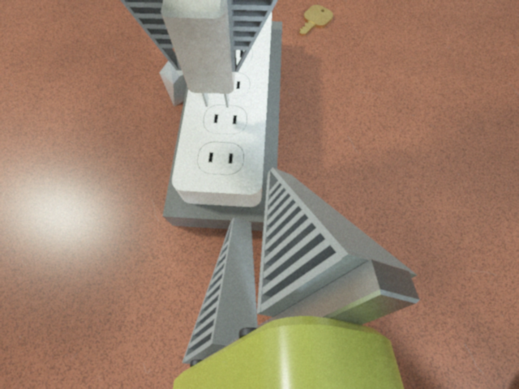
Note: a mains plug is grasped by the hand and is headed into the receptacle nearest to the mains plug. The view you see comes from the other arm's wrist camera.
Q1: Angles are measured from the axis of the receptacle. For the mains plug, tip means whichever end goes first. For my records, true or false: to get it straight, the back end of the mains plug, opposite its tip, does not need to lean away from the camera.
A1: False

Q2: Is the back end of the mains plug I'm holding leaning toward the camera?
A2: Yes.

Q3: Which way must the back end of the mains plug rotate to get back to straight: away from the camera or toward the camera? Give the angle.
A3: Away from the camera, 2°

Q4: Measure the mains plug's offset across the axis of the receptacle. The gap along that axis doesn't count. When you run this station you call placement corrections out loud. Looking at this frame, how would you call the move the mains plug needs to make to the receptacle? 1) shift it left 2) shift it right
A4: 2
